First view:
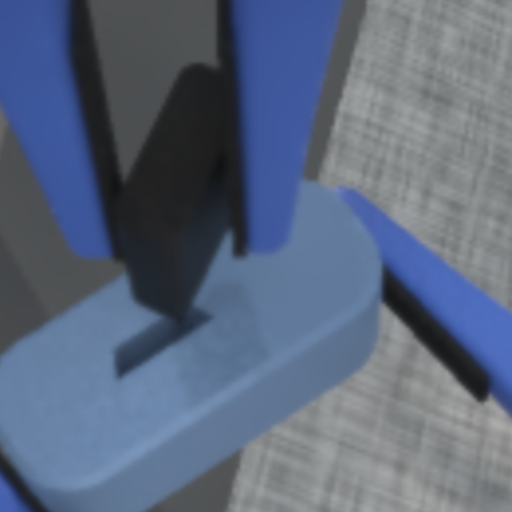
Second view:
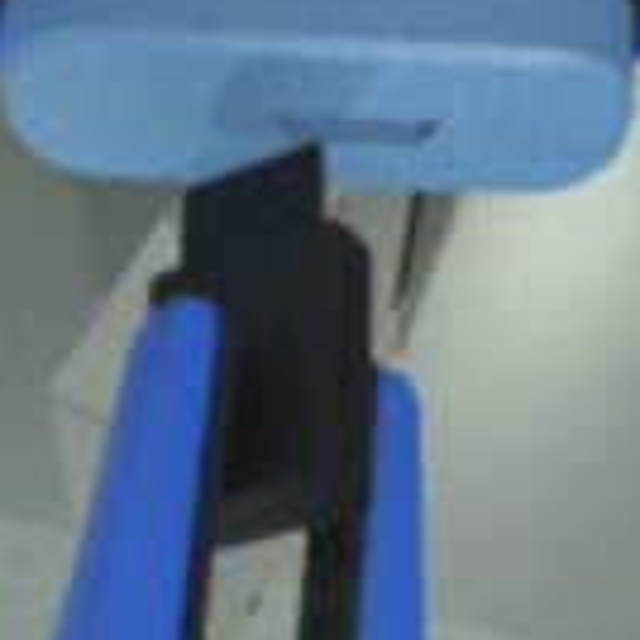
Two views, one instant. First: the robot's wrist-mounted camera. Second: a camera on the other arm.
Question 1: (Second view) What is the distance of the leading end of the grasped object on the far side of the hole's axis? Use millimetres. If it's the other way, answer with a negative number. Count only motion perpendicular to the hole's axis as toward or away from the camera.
4
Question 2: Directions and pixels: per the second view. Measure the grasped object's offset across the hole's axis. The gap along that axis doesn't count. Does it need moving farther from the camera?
No.
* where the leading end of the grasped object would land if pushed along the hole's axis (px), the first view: (193, 278)
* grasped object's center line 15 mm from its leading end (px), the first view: (186, 215)
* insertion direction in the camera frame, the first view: [0.07, 0.24, 0.97]
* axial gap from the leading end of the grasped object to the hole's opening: 2 mm
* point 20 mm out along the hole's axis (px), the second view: (352, 378)
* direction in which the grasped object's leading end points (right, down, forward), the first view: [0.00, 0.13, 0.99]
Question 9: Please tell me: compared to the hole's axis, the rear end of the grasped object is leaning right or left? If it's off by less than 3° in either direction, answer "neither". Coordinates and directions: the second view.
neither
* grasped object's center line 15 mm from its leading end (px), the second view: (256, 342)
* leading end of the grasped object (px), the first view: (191, 270)
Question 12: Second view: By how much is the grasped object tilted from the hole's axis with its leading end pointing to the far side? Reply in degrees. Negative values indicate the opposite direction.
8
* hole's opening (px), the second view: (356, 131)
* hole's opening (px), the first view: (157, 337)
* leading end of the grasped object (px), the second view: (262, 174)
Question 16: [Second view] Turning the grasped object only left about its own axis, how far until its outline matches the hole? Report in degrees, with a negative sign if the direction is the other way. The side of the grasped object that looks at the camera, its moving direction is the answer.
-31
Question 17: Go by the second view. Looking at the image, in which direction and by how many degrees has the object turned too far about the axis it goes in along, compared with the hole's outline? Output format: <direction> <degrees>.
counterclockwise 31
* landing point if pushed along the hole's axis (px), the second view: (263, 152)
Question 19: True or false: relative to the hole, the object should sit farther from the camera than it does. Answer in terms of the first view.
False
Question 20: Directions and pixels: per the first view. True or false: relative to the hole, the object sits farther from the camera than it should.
True
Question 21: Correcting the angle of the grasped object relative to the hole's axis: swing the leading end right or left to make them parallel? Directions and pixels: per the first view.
right
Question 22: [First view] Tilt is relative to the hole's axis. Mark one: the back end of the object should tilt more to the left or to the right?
left
